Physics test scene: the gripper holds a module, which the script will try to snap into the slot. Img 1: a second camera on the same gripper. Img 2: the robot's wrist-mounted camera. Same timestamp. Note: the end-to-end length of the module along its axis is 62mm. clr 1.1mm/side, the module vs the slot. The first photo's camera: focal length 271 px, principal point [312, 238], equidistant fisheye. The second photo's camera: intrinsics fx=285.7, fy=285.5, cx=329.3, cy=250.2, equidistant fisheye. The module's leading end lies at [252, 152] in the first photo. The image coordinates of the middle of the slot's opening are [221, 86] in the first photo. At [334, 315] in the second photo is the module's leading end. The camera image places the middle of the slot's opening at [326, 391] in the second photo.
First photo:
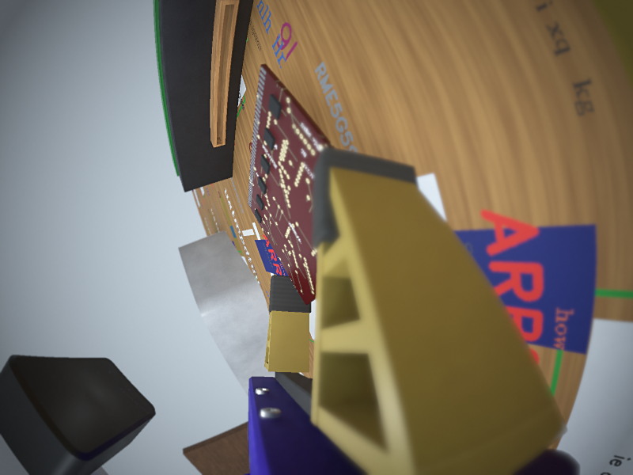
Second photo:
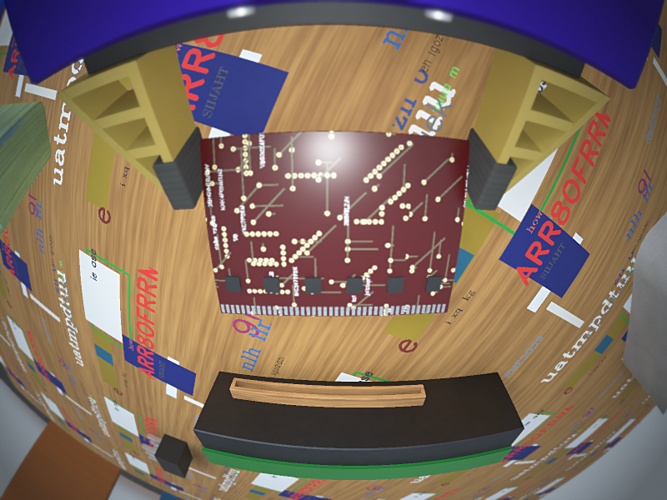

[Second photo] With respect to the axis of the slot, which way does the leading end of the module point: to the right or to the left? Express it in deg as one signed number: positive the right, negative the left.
0
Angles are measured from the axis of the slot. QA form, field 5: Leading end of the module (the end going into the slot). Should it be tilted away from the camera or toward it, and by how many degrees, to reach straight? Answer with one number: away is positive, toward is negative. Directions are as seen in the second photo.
3°
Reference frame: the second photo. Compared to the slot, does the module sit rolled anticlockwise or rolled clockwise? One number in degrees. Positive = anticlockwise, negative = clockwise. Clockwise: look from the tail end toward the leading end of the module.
3
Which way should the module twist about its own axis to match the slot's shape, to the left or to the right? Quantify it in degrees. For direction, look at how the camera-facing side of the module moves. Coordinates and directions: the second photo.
3° left
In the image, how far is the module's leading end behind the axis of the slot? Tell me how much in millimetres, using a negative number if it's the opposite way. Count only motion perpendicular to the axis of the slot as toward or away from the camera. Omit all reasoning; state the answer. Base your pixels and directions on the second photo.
0
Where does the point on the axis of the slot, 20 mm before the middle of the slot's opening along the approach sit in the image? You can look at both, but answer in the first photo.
[234, 109]
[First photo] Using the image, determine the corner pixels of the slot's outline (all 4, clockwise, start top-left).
[225, 4], [234, 4], [222, 143], [216, 144]
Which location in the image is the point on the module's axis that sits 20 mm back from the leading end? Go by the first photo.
[274, 189]
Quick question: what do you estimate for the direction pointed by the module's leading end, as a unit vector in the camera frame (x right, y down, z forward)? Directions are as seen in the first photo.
[-0.51, -0.83, 0.22]
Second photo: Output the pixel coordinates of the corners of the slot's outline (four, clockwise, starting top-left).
[236, 380], [420, 387], [421, 393], [234, 386]
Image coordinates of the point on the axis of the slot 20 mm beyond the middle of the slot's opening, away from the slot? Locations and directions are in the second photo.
[326, 362]
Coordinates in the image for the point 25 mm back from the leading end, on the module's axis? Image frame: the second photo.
[335, 250]
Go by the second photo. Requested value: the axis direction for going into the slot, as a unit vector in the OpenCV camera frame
[0.01, 0.92, 0.40]
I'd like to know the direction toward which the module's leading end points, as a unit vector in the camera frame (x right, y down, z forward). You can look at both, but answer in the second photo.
[0.00, 0.94, 0.35]
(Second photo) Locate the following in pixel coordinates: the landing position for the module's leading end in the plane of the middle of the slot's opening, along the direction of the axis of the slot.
[334, 392]
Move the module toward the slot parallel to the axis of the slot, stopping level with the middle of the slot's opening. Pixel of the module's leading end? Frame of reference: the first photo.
[221, 91]
